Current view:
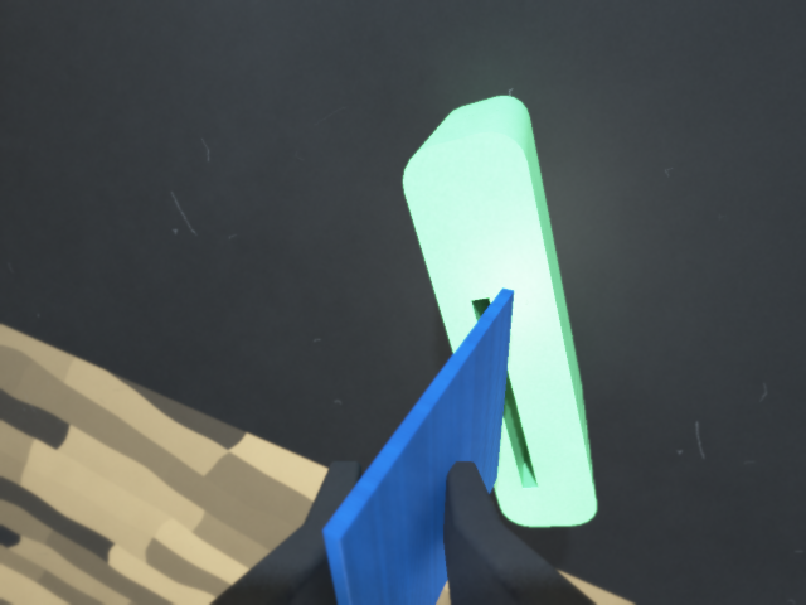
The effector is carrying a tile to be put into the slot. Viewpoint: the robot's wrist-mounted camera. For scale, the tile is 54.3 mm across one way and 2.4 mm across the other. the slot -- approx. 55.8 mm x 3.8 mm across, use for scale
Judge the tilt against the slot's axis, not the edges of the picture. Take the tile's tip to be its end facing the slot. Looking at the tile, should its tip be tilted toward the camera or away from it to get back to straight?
away
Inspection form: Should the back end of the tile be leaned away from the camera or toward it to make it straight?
The back end should be leaned 5° toward the camera.
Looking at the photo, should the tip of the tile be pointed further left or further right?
It should be pointed further left.
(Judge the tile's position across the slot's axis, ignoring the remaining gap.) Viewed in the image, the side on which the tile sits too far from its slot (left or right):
Left
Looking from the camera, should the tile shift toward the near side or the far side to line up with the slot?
Far side
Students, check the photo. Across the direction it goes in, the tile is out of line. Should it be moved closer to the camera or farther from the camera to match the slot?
Farther
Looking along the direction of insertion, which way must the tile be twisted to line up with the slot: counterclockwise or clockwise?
counterclockwise
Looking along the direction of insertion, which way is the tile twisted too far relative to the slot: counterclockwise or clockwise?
clockwise
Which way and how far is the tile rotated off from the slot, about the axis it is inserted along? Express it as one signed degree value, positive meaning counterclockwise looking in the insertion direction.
-17°
